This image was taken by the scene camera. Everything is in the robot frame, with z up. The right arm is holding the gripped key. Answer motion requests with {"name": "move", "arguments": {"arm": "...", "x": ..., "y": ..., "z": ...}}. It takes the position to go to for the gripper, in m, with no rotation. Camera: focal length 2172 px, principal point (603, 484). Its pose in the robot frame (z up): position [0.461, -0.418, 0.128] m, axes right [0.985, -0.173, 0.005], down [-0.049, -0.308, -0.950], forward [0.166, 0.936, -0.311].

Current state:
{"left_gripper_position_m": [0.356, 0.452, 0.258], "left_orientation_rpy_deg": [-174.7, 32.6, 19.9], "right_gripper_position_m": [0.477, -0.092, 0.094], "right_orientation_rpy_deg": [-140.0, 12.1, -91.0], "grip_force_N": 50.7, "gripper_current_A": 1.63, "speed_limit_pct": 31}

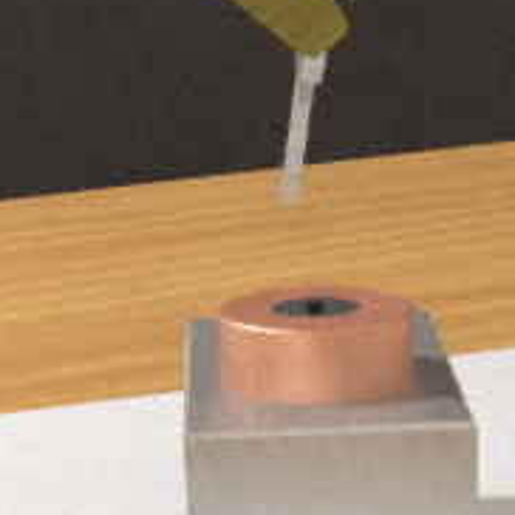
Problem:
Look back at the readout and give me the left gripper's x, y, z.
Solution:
[0.356, 0.452, 0.258]

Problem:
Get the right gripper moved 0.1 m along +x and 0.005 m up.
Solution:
{"name": "move", "arguments": {"arm": "right", "x": 0.577, "y": -0.092, "z": 0.099}}
